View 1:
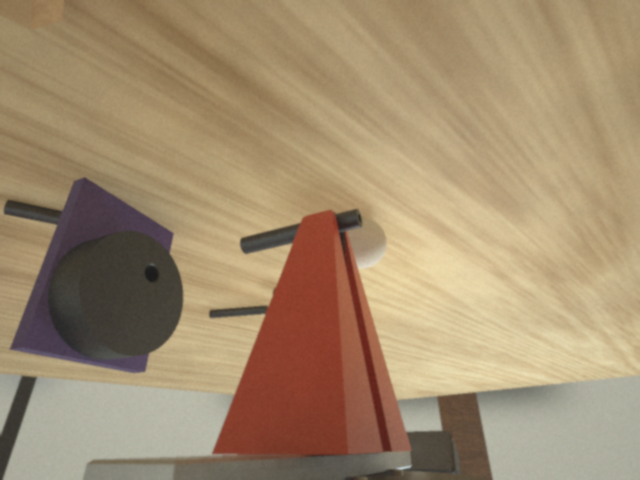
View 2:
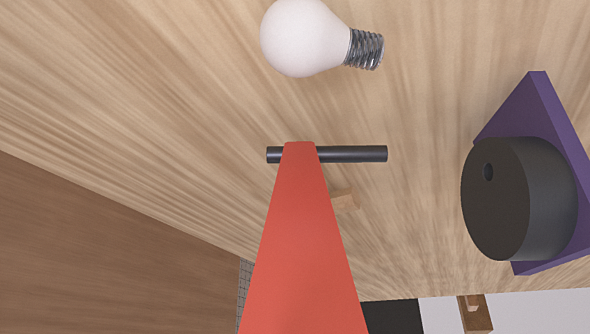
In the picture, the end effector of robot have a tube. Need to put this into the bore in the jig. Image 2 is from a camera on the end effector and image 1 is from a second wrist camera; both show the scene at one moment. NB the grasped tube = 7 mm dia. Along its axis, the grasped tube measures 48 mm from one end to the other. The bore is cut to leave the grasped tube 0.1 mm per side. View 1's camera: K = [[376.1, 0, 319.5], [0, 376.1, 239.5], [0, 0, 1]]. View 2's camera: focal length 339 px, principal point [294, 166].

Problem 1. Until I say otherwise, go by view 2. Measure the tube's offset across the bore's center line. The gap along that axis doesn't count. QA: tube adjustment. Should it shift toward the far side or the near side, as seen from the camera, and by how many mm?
Far side, 1.5 mm
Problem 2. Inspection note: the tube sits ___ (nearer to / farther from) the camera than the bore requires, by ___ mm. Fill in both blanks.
Nearer to, 1.5 mm
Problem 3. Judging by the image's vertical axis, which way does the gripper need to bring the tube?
Down
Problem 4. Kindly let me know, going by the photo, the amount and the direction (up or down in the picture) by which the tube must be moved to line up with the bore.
Down, 8.2 mm
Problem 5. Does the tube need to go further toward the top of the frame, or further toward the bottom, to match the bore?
Further toward the bottom
